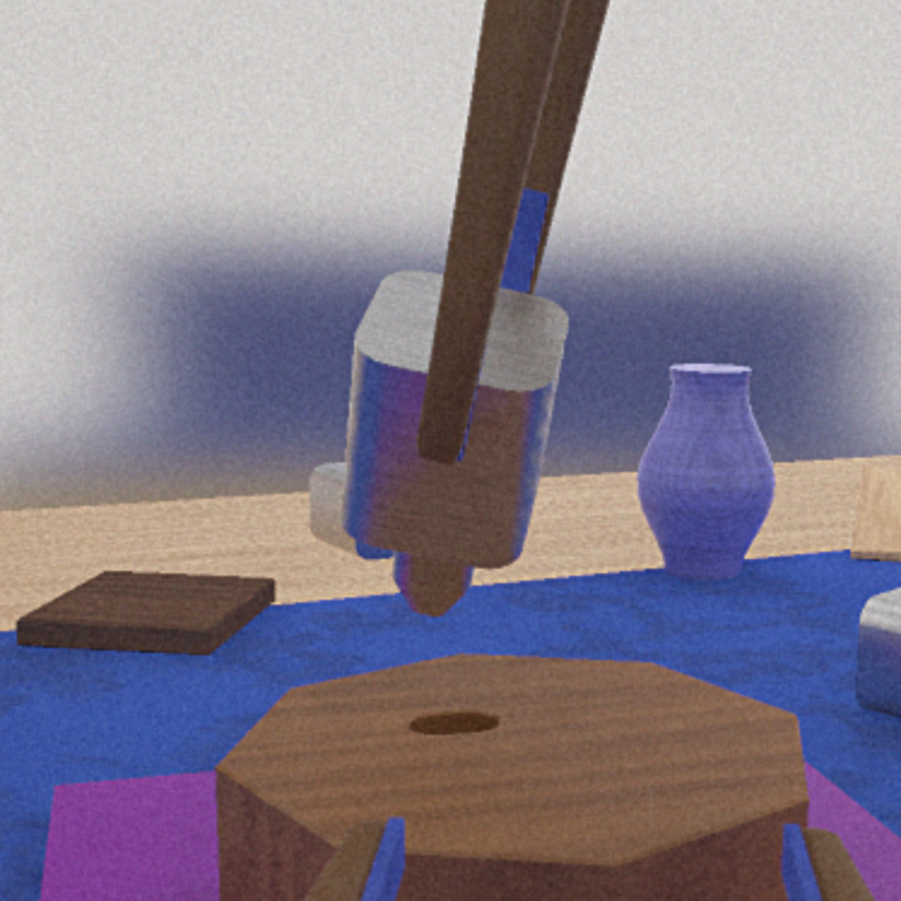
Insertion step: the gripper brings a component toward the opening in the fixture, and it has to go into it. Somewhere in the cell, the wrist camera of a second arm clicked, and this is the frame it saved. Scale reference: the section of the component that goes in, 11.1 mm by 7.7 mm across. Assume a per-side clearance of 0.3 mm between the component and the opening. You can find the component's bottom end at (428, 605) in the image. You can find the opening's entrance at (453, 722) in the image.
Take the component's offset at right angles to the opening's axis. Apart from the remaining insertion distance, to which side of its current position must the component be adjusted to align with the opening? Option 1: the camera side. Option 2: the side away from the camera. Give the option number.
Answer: 1
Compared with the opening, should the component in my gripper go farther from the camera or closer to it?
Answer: It should go closer to the camera.
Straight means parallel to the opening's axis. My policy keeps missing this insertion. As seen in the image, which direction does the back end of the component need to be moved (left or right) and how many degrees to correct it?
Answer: Left, 6 degrees
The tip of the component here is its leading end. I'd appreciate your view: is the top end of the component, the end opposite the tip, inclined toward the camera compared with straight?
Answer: Yes
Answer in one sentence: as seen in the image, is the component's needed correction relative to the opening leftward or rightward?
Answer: Its needed correction is rightward.
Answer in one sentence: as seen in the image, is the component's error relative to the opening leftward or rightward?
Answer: Its error is leftward.
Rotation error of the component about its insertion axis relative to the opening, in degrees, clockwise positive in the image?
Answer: +22
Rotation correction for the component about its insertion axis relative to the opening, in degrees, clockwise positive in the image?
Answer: -22
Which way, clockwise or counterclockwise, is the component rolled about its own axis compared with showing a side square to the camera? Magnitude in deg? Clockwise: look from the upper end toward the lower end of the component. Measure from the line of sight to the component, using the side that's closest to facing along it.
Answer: clockwise, 7°
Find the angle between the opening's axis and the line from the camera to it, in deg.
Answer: 70°
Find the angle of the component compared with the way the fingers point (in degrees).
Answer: 26°
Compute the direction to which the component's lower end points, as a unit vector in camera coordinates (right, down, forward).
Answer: [-0.17, 0.76, 0.63]
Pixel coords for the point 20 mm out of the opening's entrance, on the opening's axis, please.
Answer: (454, 569)
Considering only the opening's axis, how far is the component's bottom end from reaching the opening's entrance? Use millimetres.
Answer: 9.5 mm
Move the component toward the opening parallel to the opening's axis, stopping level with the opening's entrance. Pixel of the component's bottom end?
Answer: (428, 670)
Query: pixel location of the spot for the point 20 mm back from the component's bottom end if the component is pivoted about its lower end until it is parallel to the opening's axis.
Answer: (427, 464)
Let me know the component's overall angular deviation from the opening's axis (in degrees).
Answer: 28°
